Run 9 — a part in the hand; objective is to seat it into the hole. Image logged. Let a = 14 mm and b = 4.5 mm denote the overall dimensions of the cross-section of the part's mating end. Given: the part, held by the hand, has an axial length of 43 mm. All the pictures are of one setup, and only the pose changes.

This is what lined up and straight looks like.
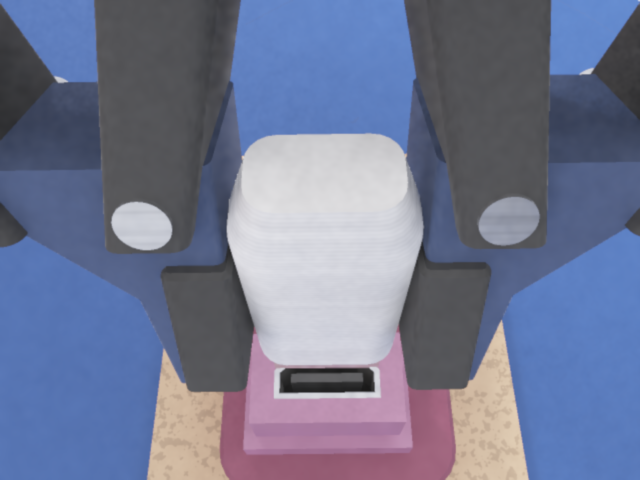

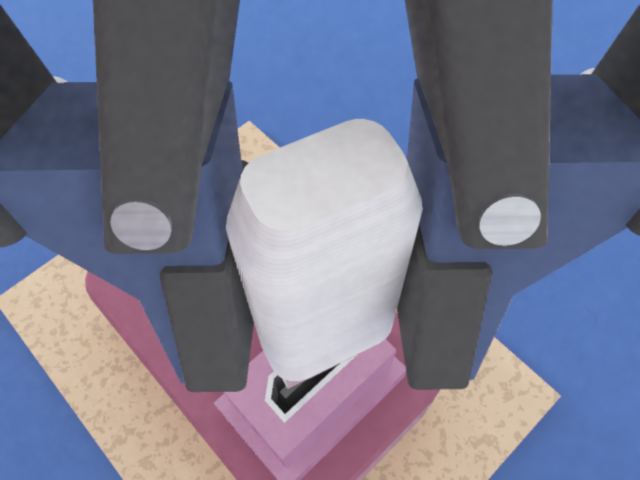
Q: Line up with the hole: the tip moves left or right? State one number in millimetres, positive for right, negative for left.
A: -2.6
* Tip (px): (326, 352)
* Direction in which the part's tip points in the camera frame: [0.01, 0.49, 0.87]
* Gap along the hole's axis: 9.4 mm
